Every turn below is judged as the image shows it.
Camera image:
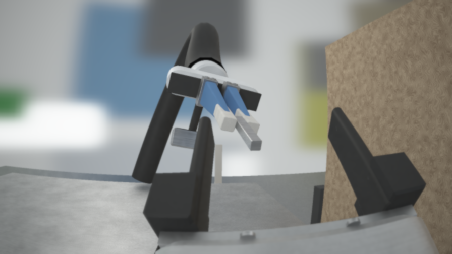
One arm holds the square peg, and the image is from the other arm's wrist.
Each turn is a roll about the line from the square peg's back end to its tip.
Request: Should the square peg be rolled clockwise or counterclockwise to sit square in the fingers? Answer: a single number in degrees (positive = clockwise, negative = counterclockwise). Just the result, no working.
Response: 11
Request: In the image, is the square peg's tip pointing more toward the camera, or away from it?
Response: Toward
